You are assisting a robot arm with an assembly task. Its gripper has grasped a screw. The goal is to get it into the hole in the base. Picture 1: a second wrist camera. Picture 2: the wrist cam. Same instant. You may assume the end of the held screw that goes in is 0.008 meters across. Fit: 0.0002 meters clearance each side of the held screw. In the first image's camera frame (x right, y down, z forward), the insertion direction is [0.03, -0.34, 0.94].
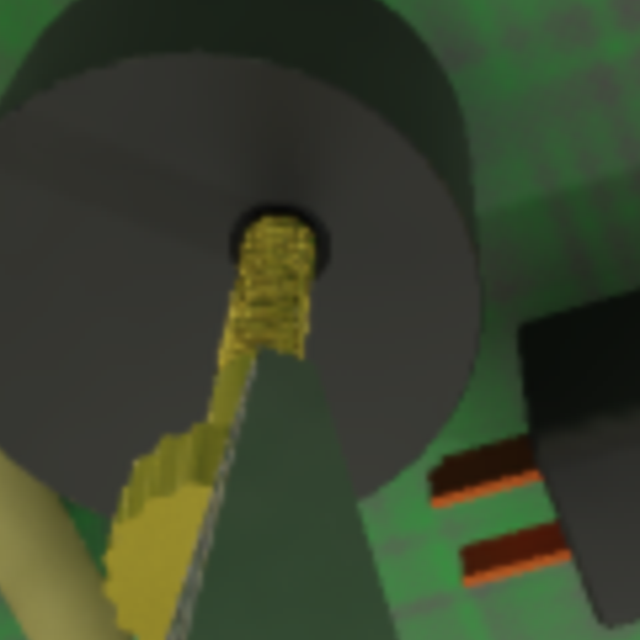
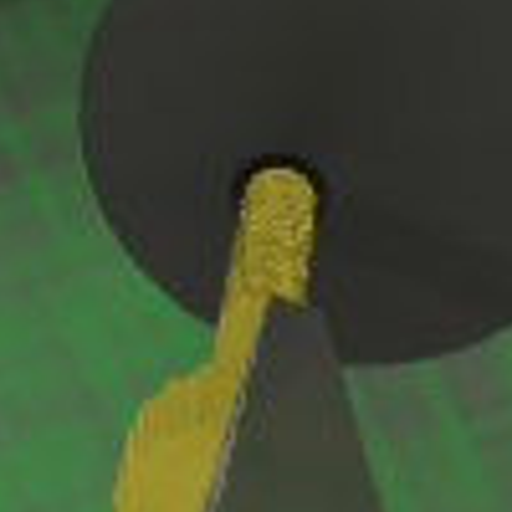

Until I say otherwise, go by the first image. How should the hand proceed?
It's lined up and straight, so guide it straight in.

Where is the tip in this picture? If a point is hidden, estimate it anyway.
[278, 246]

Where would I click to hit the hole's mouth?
[280, 246]

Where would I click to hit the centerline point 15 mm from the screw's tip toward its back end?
[267, 320]

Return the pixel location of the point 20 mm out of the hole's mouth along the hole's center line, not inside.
[265, 346]

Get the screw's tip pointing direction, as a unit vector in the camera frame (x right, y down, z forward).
[0.03, -0.34, 0.94]

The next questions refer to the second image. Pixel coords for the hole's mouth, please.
[278, 196]

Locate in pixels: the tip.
[279, 197]

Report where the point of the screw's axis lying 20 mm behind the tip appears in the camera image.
[264, 294]

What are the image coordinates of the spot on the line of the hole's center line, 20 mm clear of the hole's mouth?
[263, 294]

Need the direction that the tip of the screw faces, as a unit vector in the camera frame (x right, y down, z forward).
[0.03, -0.34, 0.94]

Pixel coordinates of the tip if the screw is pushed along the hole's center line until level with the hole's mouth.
[279, 196]

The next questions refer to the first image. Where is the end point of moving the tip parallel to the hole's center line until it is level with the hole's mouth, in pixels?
[278, 246]
